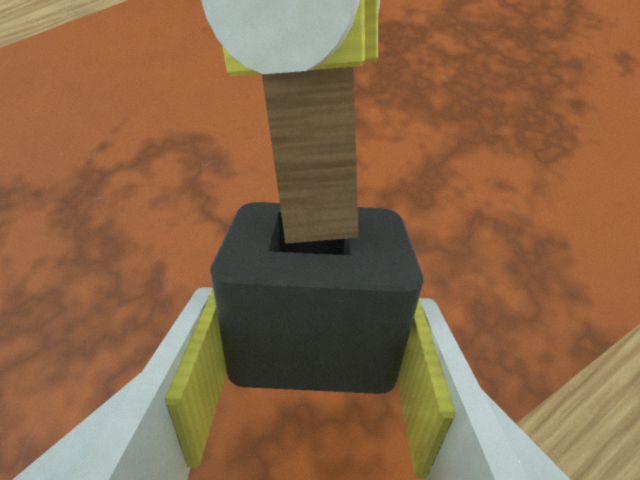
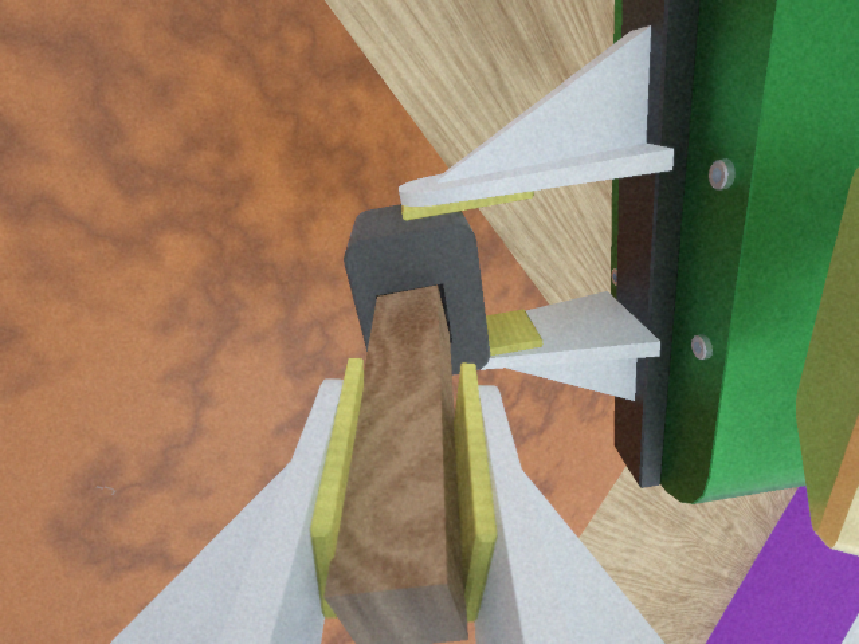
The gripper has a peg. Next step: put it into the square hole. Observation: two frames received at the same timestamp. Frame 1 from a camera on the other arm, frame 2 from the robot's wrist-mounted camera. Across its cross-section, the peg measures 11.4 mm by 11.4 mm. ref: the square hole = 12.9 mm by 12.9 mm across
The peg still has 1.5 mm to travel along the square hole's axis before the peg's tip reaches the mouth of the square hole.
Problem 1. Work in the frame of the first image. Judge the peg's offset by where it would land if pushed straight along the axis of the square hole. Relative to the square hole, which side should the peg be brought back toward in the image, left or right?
Left
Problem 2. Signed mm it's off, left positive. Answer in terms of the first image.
-1.6 mm
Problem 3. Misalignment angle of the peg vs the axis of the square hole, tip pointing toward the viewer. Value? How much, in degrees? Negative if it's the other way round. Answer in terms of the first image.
5
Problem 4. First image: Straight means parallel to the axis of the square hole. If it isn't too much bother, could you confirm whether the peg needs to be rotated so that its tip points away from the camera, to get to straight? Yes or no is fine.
Yes
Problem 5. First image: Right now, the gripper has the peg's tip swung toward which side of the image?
Right
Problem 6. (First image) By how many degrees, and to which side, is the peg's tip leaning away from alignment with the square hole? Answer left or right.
7 degrees, right
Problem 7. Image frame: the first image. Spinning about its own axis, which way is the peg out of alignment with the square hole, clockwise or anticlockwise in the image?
It's out anticlockwise.
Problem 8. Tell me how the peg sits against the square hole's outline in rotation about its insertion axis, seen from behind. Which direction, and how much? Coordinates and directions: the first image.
Counterclockwise, 3 degrees
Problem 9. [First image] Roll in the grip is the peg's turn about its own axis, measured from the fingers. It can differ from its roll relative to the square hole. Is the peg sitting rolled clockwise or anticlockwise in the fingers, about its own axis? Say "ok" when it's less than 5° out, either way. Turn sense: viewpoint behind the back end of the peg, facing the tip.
Anticlockwise
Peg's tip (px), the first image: (320, 224)
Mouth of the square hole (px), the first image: (311, 231)
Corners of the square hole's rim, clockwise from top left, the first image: (278, 212), (347, 215), (350, 255), (268, 251)
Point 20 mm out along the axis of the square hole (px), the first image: (315, 110)
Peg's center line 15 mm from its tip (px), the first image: (313, 134)
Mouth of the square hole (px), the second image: (415, 320)
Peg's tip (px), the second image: (414, 316)
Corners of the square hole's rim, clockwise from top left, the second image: (375, 295), (443, 283), (452, 342), (389, 354)
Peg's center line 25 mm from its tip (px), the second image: (409, 411)
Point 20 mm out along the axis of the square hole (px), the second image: (420, 376)
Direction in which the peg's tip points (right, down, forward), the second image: [0.00, -0.56, 0.83]
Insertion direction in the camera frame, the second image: [-0.07, -0.44, 0.89]
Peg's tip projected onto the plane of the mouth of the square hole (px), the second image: (414, 312)
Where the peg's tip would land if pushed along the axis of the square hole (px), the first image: (320, 232)
